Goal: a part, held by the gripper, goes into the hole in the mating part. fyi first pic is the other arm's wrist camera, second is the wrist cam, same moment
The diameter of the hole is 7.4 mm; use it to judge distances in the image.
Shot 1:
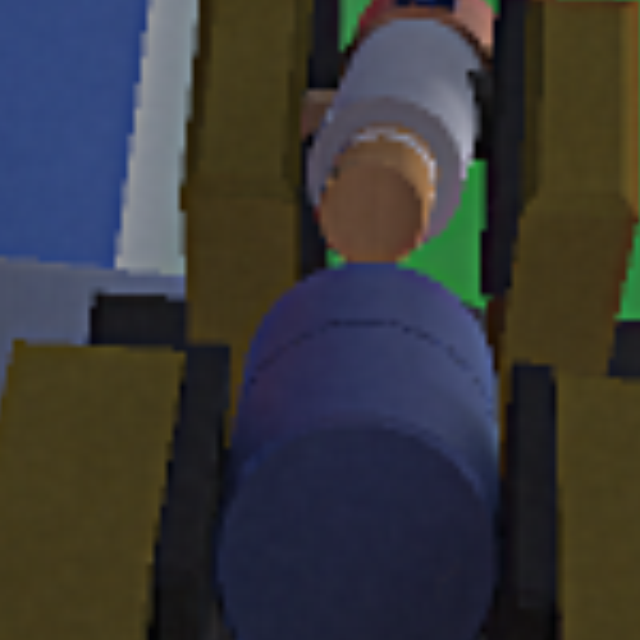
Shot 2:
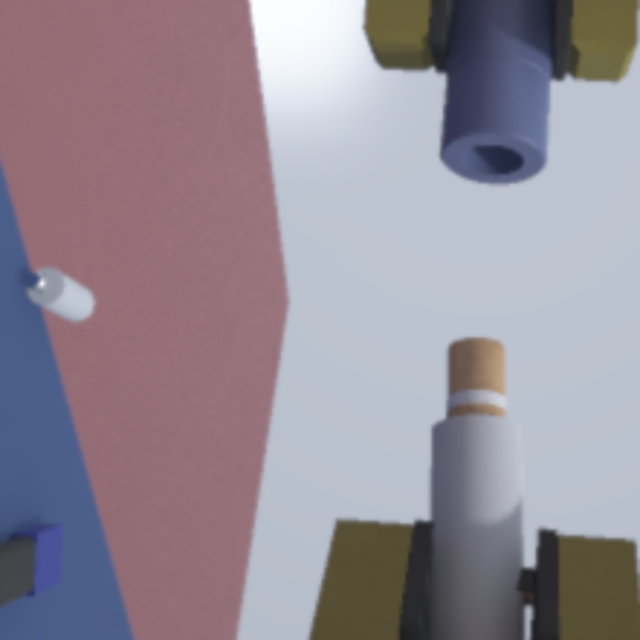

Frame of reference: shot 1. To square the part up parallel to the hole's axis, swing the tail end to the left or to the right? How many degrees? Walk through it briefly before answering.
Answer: Tip at (371, 215)
30 mm back along its center line: (411, 100)
If it were straight, that would be at (380, 97)
The difference has a component of 30.2 px to the right
At about 14.59 px/mm, that's 30.2 / 14.59 = 2.1 mm
Its tail end leans asin(2.1 / 30) = 4° that way, so its tip points to the left
Answer: 4° left
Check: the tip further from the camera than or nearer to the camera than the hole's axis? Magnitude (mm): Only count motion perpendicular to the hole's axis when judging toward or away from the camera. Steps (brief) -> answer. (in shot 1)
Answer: Shot 1: tip at (371, 215), hole at (369, 383)
Shot 2: tip at (476, 347), hole at (493, 160)
Let g be the gap along the axis, d the offset away from shot 1's camera, and s the offset to the right in shot 1
s ≈ -0.5 mm
In shot 1 it looks 9.4 mm out along the axis: 0.31 g - 0.95 d = 9.4
In shot 2 it looks 20.9 mm out along the axis: 0.87 g - 0.49 d - 0.01 s = 20.9
Solving: g = 22.6 mm, d = -2.5 mm
Answer: 2.5 mm nearer
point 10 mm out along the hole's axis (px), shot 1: (373, 324)
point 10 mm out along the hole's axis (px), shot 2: (487, 236)
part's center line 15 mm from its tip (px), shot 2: (476, 481)
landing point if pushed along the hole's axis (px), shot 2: (488, 170)
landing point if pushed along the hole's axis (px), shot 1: (362, 332)
